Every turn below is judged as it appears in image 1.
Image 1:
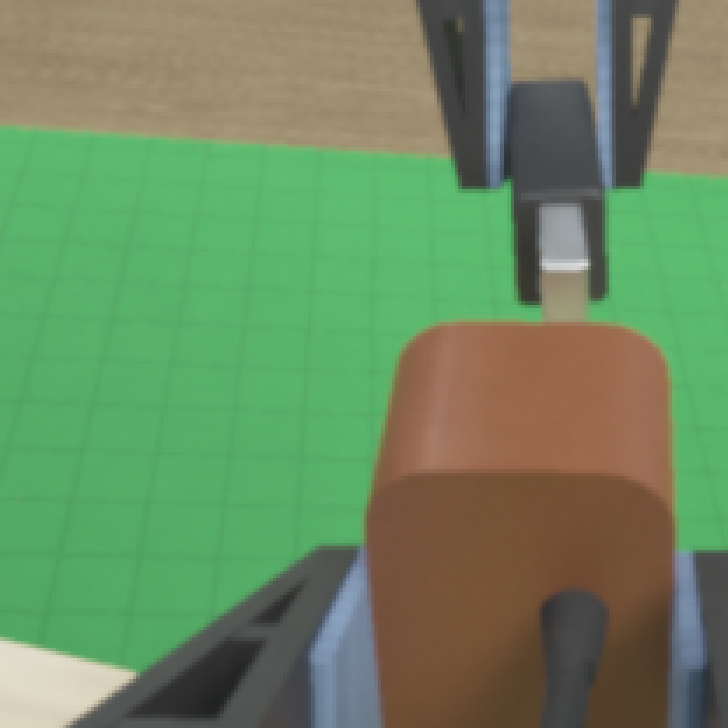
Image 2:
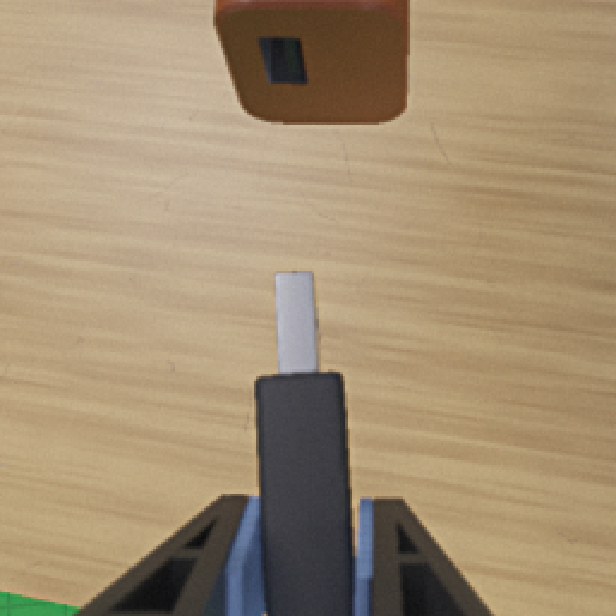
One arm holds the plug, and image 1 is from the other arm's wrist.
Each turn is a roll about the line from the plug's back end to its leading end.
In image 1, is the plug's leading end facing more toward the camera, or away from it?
toward
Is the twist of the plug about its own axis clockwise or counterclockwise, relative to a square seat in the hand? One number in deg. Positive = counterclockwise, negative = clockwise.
0
